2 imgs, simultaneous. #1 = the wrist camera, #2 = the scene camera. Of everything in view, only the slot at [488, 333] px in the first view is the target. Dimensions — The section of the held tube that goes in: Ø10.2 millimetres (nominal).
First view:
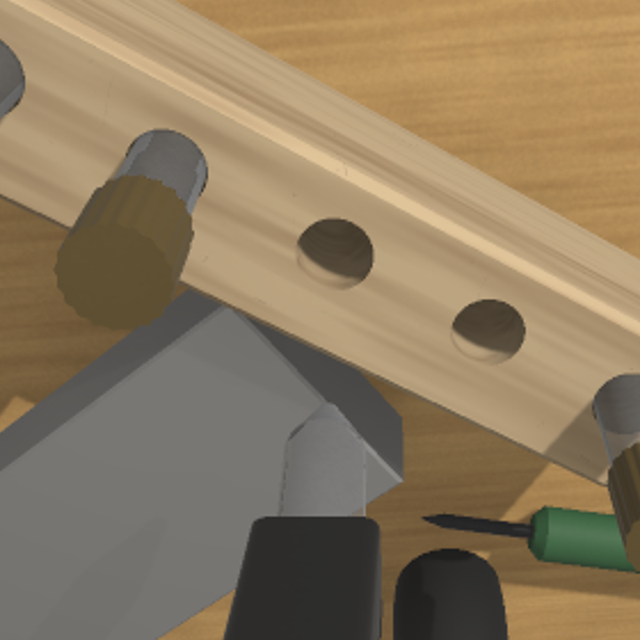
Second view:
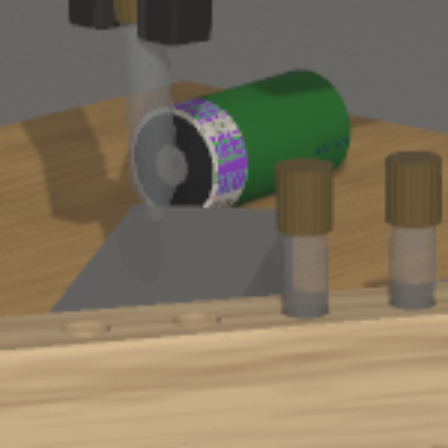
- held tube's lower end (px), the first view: x=328, y=411
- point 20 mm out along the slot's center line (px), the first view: x=498, y=404
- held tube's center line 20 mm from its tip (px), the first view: x=322, y=507
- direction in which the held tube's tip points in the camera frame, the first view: [-0.04, -0.58, 0.81]
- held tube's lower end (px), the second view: x=157, y=222
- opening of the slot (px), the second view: x=85, y=329
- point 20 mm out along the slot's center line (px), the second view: x=82, y=242
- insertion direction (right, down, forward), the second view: [0.01, 0.92, 0.40]
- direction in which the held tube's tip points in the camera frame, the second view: [0.04, 0.92, 0.38]
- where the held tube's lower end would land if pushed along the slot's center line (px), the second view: x=159, y=307
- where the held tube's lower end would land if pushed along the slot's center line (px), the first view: x=334, y=339
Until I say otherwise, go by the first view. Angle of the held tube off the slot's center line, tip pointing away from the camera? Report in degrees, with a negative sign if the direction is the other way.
-3
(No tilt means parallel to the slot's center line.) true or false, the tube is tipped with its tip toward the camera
true
